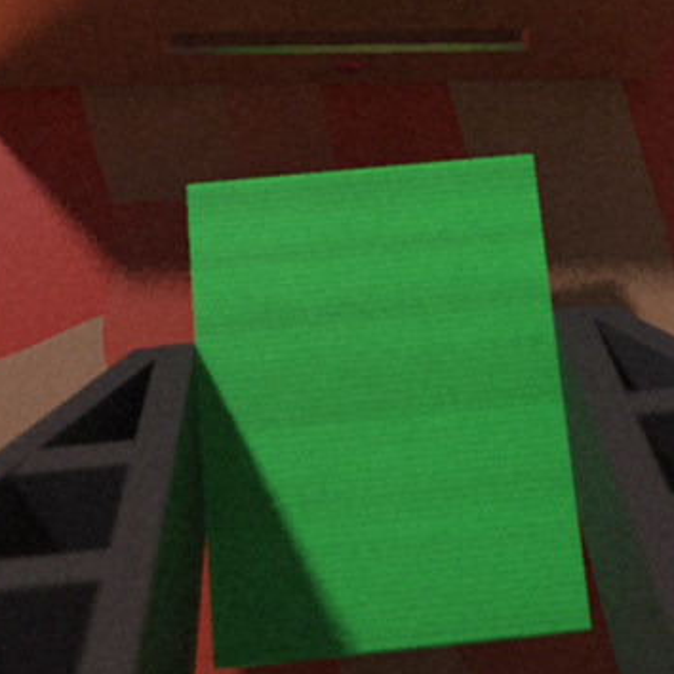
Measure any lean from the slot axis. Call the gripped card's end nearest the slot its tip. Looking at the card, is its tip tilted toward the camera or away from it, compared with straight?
away
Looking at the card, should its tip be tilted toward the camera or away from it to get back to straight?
toward
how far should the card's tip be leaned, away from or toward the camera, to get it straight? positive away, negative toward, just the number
-2°
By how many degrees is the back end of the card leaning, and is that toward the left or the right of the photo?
5°, toward the right.
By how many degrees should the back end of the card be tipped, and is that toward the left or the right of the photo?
5°, toward the left.
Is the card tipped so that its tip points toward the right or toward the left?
Its tip points toward the left.
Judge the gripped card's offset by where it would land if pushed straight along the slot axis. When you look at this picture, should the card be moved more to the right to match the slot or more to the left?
left
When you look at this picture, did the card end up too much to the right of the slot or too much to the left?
right
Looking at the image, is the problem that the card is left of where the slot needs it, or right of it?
It's right of it.
